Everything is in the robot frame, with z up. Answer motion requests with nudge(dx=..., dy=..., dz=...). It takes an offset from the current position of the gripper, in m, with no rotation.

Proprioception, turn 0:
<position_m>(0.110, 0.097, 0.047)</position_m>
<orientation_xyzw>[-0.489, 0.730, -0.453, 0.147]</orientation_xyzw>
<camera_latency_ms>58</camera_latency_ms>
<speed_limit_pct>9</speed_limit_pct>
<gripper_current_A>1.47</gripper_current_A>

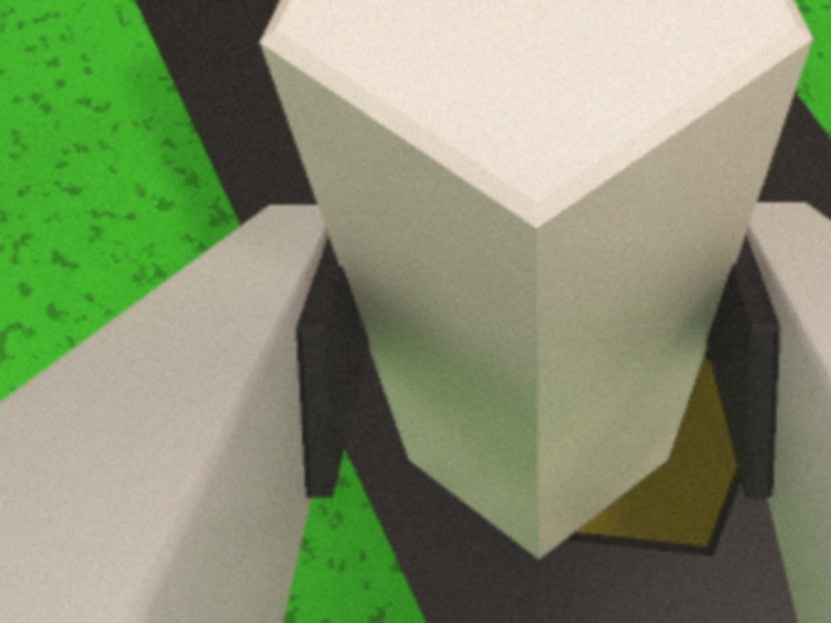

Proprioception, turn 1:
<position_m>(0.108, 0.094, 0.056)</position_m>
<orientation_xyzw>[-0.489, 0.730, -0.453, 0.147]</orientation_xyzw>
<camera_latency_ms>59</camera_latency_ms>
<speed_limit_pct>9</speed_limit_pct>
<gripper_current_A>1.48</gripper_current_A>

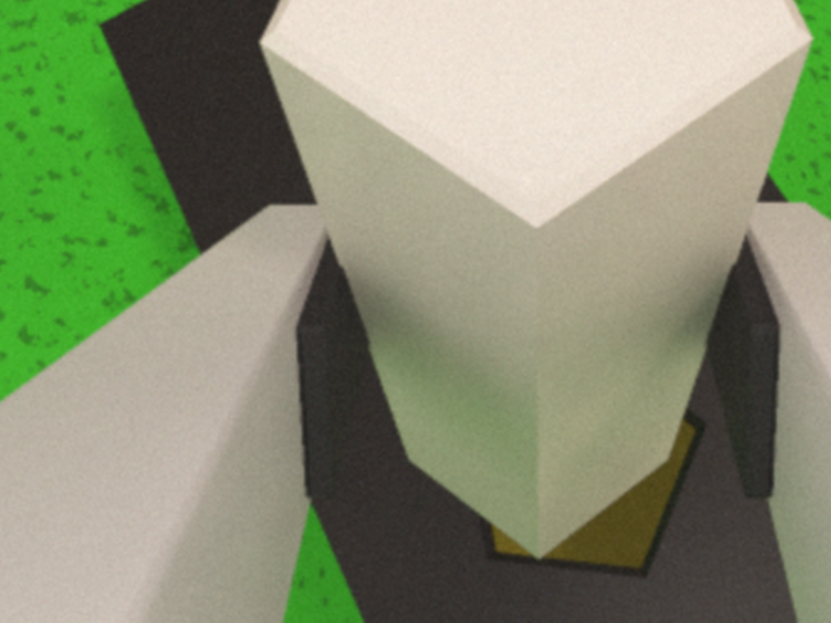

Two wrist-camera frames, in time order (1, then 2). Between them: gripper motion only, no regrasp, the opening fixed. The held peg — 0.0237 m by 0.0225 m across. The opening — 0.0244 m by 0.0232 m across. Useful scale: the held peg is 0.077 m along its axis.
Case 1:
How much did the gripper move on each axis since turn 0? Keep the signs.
(-0.002, -0.003, 0.009)
